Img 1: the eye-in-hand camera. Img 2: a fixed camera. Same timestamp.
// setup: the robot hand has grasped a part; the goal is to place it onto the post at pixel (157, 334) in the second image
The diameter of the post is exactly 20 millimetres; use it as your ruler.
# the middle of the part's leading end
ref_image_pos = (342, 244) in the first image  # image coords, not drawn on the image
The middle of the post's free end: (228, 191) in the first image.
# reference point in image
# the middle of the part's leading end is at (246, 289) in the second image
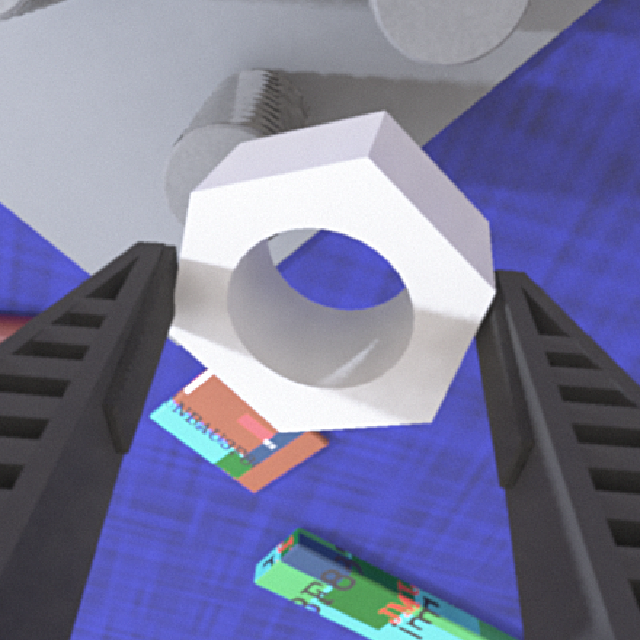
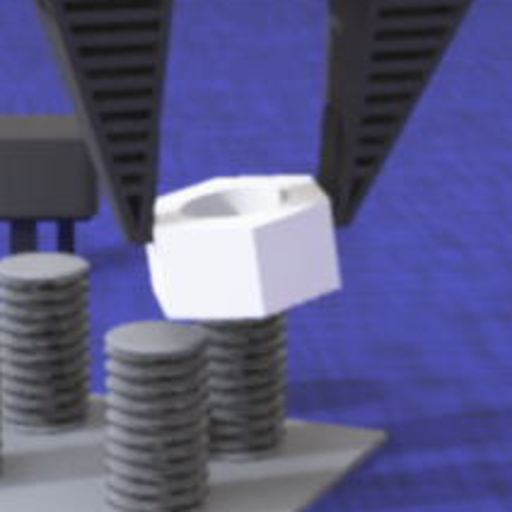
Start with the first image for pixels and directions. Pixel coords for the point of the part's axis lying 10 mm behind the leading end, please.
(329, 281)

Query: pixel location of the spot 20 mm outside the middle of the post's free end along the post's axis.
(198, 260)

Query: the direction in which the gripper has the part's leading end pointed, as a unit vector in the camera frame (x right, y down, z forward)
[0.21, -0.47, 0.86]

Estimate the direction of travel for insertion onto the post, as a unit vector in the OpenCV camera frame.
[0.06, -0.49, 0.87]

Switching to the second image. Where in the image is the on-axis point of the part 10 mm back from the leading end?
(239, 238)

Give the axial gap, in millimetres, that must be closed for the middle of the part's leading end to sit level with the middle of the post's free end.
7.8 mm

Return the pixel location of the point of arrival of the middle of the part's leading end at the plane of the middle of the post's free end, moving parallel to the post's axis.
(246, 330)

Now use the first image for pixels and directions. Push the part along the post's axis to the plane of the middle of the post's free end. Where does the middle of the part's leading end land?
(343, 218)

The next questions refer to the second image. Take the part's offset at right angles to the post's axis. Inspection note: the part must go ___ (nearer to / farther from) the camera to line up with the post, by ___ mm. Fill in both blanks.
Nearer to, 2.8 mm

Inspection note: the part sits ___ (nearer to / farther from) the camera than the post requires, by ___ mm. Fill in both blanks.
Farther from, 2.8 mm

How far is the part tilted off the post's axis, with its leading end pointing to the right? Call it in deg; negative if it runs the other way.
8

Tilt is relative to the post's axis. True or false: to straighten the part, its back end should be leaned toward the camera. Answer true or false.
false

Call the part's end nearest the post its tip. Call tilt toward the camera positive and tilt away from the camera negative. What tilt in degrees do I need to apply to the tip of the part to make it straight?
+3°
